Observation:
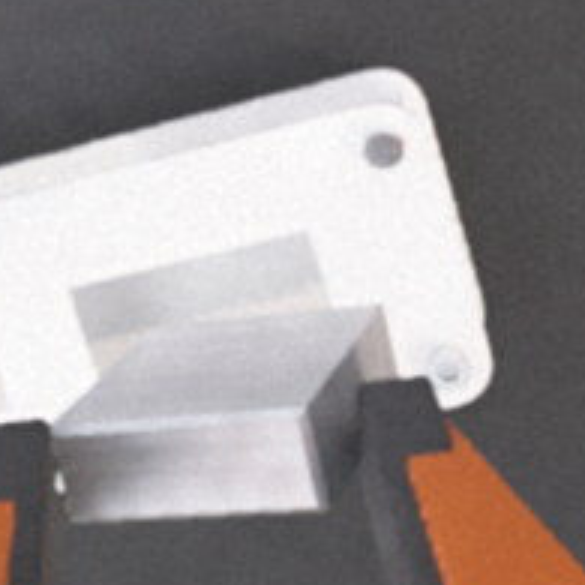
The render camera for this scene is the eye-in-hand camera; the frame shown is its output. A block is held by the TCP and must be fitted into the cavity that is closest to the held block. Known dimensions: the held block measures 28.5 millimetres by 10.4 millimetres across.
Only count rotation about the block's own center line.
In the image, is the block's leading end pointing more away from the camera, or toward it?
Away
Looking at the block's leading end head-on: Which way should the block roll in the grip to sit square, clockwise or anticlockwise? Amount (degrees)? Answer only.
Anticlockwise, 8°
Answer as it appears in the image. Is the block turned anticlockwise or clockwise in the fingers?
Anticlockwise
